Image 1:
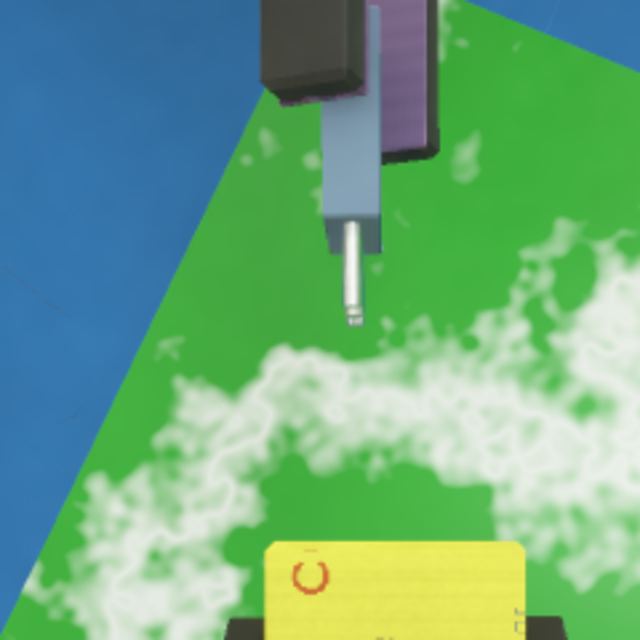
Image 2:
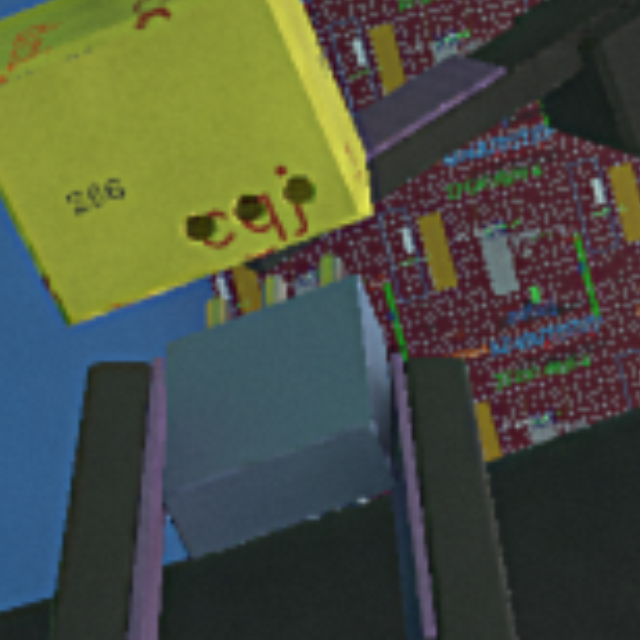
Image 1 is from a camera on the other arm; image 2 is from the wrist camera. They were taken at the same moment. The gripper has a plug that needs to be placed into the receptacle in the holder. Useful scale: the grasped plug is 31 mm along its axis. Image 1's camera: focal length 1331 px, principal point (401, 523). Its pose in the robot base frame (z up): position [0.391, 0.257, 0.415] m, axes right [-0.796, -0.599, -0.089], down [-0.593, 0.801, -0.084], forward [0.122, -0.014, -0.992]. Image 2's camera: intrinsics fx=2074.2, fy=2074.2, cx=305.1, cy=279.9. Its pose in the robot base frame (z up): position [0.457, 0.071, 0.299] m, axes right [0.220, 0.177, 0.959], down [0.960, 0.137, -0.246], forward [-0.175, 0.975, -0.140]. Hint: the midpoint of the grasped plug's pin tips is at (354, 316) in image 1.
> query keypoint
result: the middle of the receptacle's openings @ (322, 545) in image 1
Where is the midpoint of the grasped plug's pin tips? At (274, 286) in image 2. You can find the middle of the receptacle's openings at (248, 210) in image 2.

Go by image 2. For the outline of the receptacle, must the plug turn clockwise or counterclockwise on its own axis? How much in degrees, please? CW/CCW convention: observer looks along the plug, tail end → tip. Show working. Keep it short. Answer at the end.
Across its tip, its midline runs from (208, 310) to (340, 261)
Matched to the receptacle, that would run from (208, 310) to (340, 261)
So it's rolled about 0°
Answer: 0°

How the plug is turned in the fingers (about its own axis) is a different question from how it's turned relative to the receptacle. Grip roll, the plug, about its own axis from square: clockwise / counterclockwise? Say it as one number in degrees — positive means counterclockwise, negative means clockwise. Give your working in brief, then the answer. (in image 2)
Across its tip, its midline runs from (208, 310) to (340, 261)
Square in the fingers, that would run from (202, 287) to (345, 285)
So it's rolled about 21° counterclockwise
Answer: +21

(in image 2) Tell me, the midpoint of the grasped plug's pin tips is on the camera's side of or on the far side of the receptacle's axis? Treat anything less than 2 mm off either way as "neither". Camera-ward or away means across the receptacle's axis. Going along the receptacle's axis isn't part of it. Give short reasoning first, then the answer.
Image 2: tip at (274, 286), receptacle at (248, 210)
Image 1: tip at (354, 316), receptacle at (322, 545)
Let g be the gap along the axis, d the offset away from image 2's camera, and s the offset to the right in image 2
s ≈ 2.2 mm
In image 2 it looks 6.3 mm out along the axis: 0.43 g + 0.9 d - 0.01 s = 6.3
In image 1 it looks 25.2 mm out along the axis: 1.0 g - 0.02 d + 0.03 s = 25.2
Solving: g = 25.0 mm, d = -4.9 mm
Answer: Camera's side

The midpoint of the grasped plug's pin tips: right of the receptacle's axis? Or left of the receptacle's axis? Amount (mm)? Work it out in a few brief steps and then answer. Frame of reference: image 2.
Tip at (274, 286), receptacle at (248, 210)
Gap along the axis ≈ 25.0 mm
Pushed straight in, it lands at (271, 163)
Its miss has a component of 23.6 px right
Scale that way ≈ 10.55 px/mm
Offset = 23.6 / 10.55 = 2.2 mm
Answer: 2.2 mm right

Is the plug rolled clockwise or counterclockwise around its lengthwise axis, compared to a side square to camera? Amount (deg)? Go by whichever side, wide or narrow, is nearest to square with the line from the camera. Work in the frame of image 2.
21° counterclockwise

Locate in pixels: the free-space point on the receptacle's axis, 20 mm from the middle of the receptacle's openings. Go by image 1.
(322, 367)

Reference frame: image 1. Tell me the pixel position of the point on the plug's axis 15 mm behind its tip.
(353, 181)

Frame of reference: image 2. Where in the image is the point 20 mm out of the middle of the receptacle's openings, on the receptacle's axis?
(248, 309)

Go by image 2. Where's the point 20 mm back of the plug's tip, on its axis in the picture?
(277, 409)

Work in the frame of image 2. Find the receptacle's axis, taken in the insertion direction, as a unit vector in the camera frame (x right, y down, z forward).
[-0.02, -0.46, 0.89]

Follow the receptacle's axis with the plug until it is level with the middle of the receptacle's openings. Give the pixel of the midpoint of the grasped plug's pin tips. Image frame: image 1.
(354, 543)

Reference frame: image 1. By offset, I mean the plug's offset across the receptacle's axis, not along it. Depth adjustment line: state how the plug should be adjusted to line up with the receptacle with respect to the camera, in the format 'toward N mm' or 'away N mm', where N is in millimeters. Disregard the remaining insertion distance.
away 4.1 mm

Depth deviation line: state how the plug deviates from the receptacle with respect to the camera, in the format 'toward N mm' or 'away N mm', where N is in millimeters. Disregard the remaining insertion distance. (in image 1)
toward 4.1 mm
